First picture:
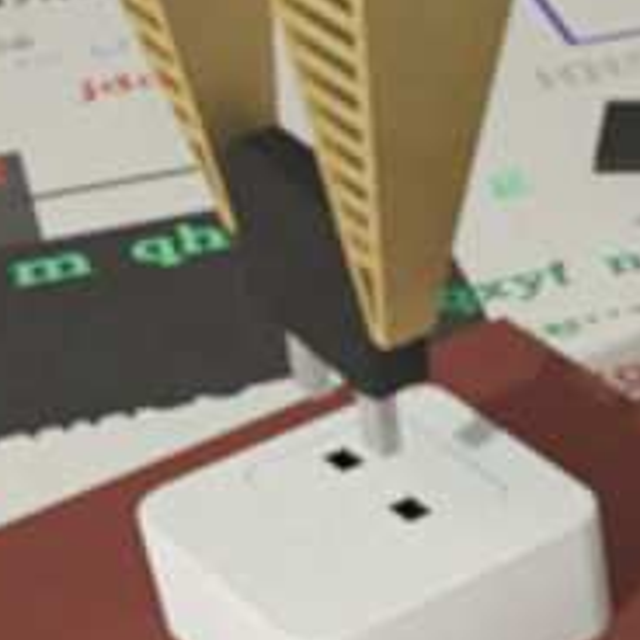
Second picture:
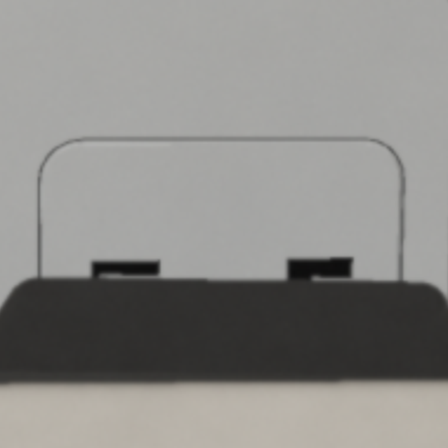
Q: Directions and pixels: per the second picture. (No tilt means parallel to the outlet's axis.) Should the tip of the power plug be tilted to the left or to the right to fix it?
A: The tip should be tilted to the left.

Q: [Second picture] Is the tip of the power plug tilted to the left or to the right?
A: The tip is tilted to the right.

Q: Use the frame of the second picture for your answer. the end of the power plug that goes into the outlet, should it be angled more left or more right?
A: left

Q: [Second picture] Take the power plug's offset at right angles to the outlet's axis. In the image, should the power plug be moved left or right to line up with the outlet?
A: Left

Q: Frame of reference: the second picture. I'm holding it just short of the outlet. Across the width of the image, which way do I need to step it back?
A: To the left.

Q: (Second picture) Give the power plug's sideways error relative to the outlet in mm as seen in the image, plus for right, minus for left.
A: +0.6 mm

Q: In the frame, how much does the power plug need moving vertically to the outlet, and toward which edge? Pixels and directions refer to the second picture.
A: 2.6 mm, toward the bottom edge

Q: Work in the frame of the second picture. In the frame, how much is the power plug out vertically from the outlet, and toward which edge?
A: 2.6 mm, toward the top edge
